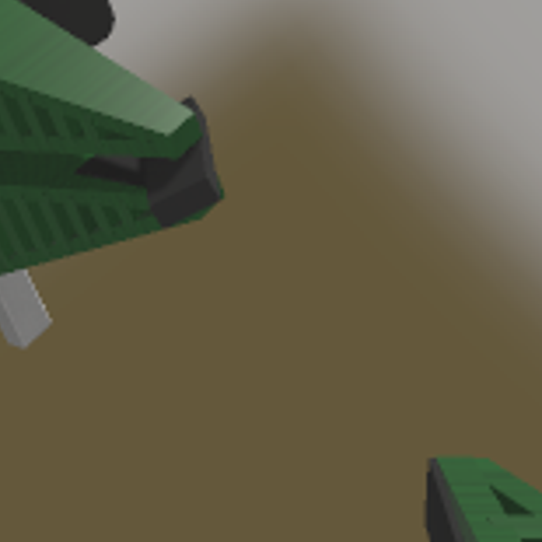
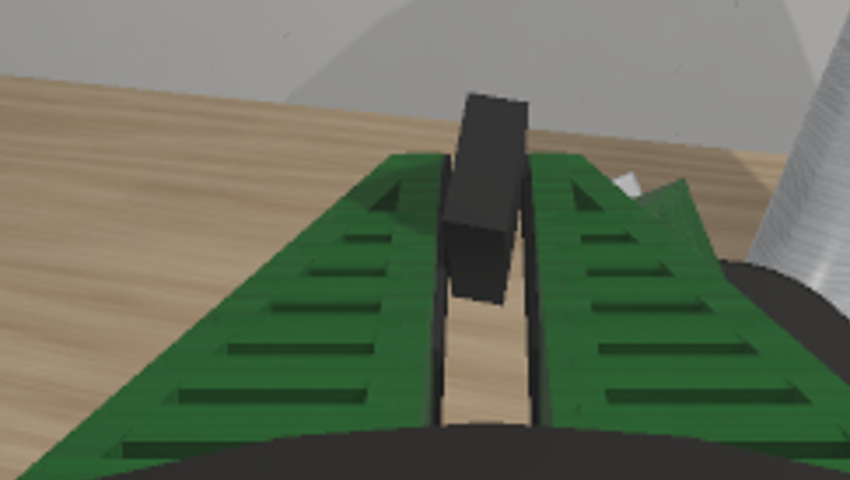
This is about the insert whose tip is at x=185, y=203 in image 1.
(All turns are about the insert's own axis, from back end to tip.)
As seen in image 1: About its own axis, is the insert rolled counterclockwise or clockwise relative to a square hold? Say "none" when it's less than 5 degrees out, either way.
counterclockwise
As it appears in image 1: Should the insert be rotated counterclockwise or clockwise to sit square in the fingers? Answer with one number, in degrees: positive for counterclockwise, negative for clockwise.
-10
